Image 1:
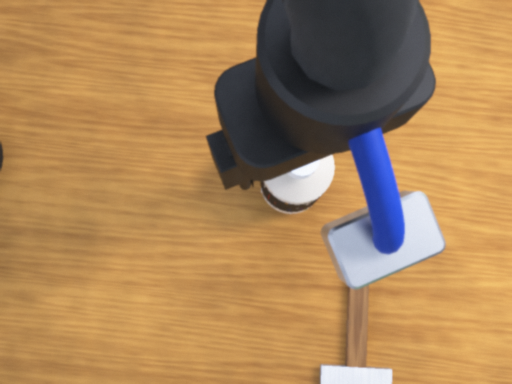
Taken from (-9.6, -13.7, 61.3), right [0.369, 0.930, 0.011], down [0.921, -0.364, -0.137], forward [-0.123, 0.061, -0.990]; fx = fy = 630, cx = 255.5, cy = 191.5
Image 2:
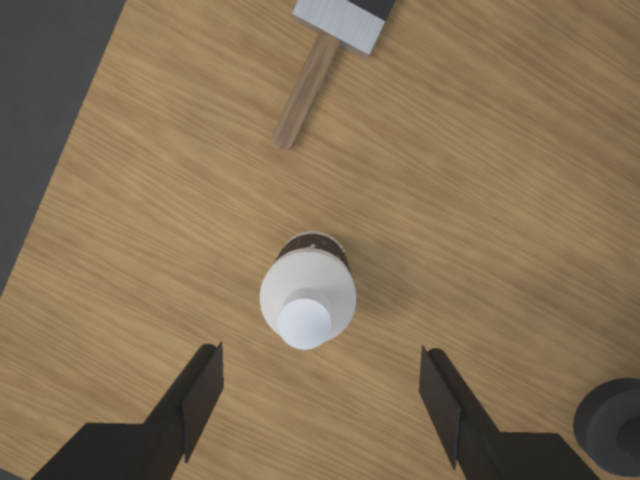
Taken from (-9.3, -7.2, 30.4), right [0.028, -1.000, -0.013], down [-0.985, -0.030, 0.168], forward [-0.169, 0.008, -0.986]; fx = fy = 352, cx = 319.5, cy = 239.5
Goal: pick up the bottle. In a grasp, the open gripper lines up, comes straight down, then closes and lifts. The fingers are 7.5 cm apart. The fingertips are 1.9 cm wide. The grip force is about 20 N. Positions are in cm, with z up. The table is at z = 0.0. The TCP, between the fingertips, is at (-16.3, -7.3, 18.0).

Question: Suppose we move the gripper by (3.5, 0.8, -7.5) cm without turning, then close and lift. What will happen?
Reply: The fingers miss it, and close on air.

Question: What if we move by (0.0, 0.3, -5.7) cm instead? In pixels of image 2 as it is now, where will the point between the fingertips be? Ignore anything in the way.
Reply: (316, 311)

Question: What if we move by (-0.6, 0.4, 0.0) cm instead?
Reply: (310, 381)

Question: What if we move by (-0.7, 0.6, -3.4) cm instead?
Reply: (308, 343)

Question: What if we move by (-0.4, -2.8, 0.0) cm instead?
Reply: (394, 378)
